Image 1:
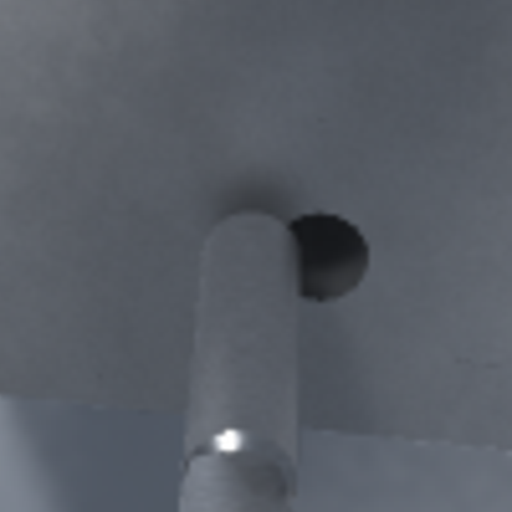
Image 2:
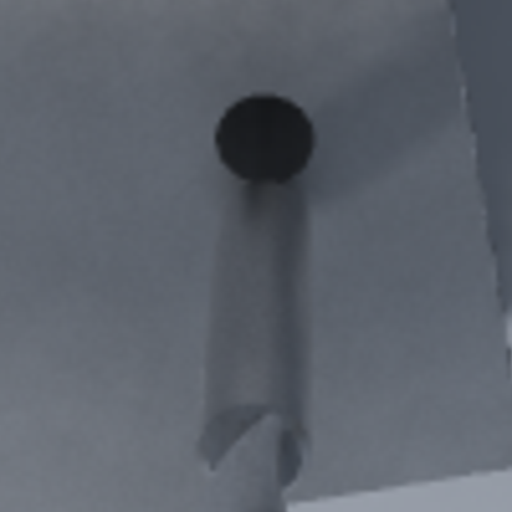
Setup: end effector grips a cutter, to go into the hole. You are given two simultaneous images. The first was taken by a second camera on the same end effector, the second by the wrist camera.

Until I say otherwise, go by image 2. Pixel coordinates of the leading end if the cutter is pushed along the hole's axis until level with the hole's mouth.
(264, 204)
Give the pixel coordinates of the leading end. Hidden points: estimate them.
(263, 220)
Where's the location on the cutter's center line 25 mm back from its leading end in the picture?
(259, 338)
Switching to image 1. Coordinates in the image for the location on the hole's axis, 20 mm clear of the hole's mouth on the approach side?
(320, 347)
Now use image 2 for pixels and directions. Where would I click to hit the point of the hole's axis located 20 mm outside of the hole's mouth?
(261, 225)
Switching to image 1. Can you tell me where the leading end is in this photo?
(252, 251)
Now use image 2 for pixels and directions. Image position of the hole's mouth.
(265, 139)
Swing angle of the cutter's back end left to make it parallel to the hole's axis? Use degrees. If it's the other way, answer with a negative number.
0.1
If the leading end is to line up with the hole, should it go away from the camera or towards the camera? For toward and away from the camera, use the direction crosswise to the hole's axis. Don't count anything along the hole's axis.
Towards
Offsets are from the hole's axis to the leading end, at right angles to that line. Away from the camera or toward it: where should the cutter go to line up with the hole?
Toward it
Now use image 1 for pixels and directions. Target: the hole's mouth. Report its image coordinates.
(320, 257)
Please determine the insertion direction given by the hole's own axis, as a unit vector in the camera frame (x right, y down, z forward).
[-0.02, -0.48, 0.88]
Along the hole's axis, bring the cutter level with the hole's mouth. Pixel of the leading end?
(252, 236)
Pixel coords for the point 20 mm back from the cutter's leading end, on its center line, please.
(247, 343)
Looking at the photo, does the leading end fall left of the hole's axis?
Yes
